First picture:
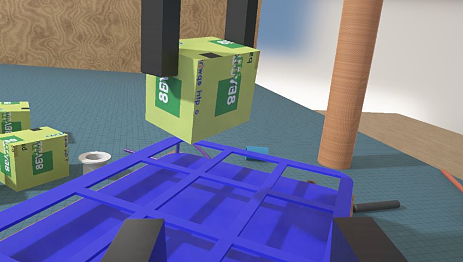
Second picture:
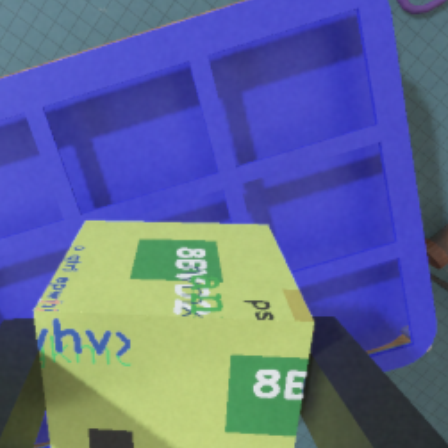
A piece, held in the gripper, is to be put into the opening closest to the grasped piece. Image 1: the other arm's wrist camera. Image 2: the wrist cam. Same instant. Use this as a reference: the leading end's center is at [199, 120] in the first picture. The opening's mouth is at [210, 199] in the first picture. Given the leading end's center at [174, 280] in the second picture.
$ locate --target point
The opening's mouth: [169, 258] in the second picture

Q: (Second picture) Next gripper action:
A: Swing the piece's back end 8° right and 5° closer to the camera, pivoting on its leading end. Roll it 17° counterclockwise, as seen from its back end. Shift the piece 12.9 mm farther from the camera. Then guide it straight in.
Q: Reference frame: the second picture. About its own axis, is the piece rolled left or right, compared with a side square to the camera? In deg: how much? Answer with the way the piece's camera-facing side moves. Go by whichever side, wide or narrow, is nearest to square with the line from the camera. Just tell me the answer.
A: 1° left
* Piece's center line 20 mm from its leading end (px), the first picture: [202, 90]
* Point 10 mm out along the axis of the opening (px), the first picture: [211, 185]
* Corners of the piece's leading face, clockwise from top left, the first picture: [145, 119], [205, 101], [248, 120], [190, 144]
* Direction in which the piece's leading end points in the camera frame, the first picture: [-0.13, 0.89, 0.43]
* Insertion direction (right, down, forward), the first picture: [-0.10, 0.96, 0.27]
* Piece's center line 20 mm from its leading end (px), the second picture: [172, 318]
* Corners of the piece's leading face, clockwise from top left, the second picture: [85, 220], [267, 224], [256, 335], [92, 328]
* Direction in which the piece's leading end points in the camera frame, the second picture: [0.08, -0.36, 0.93]
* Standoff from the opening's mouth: 52.3 mm
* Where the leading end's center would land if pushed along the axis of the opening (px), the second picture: [162, 232]
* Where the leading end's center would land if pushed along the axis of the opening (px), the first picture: [193, 194]
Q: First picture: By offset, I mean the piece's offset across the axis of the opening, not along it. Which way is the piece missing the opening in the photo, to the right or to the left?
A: It's missing it to the left.
